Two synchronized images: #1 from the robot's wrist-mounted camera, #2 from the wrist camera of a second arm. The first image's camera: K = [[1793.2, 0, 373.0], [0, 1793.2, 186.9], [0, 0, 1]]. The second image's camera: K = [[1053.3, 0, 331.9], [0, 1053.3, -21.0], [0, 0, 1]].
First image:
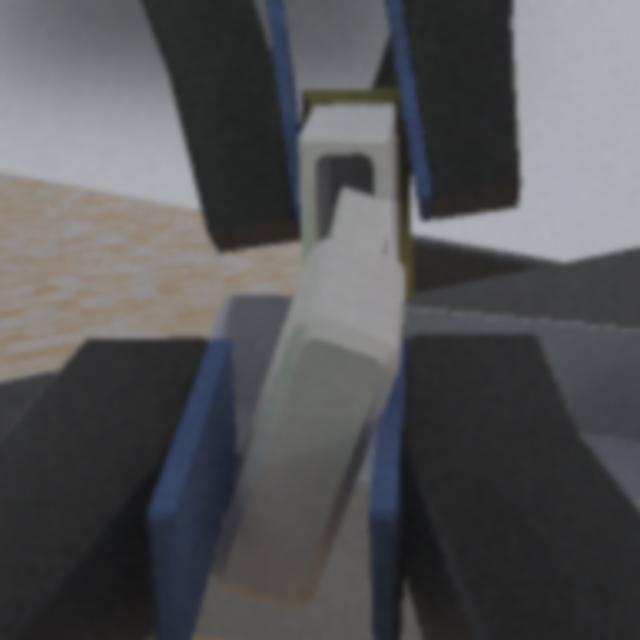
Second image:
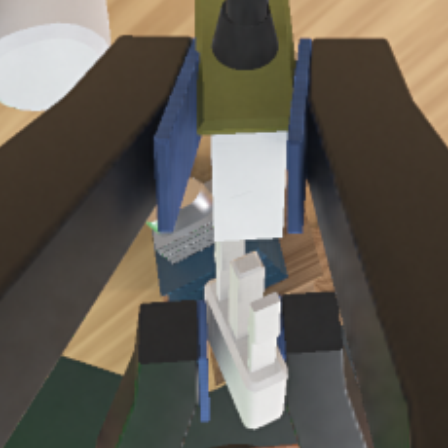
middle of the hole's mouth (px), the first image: (346, 243)
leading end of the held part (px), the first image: (339, 271)
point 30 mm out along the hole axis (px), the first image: (327, 325)
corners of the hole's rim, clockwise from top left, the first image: (314, 154), (373, 152), (378, 332), (319, 333)
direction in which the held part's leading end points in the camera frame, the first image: [0.04, -0.27, 0.96]
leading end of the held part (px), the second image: (247, 263)
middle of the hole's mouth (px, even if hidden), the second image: (244, 175)
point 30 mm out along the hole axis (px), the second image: (243, 293)
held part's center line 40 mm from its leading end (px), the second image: (243, 370)
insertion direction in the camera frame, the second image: [0.06, -0.73, -0.68]
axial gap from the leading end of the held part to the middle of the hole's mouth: 18.9 mm
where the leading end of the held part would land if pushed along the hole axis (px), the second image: (248, 185)
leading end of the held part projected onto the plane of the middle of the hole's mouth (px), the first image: (350, 225)
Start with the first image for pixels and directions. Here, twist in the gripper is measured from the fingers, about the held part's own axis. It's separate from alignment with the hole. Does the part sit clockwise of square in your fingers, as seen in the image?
Yes
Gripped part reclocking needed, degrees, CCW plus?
+21°
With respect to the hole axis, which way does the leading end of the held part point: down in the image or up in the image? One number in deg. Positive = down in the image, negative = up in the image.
-5
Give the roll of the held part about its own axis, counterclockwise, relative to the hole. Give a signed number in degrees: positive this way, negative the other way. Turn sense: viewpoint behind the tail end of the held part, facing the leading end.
-21
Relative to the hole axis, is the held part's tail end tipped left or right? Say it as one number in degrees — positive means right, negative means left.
0
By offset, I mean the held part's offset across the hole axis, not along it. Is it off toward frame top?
Yes
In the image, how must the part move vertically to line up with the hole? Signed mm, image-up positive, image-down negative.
-1.8 mm
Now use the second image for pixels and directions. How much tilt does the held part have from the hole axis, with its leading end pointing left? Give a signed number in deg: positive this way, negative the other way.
-1
